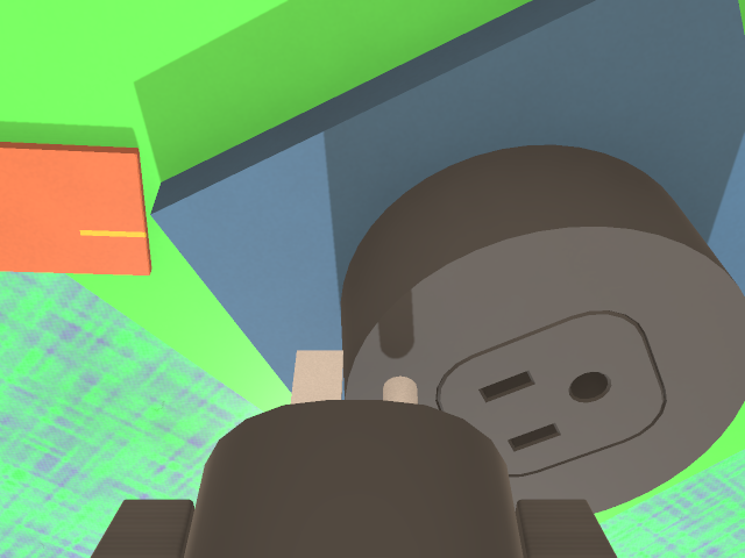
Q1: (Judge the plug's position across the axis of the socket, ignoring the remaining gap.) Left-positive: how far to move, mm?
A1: -27.3 mm
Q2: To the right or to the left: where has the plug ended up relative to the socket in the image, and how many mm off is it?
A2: To the left, 27.3 mm
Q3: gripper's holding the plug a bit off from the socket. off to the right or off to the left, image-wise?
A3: to the left
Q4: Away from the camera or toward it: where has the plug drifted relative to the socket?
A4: Toward it
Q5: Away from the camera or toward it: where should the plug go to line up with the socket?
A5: Away from it
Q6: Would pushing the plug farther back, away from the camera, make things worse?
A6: No
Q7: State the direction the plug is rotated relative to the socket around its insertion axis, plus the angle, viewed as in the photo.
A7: clockwise, 25.9°
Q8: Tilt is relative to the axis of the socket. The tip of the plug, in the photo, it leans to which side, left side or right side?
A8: right
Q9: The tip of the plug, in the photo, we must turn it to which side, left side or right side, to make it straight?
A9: left
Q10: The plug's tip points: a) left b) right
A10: b
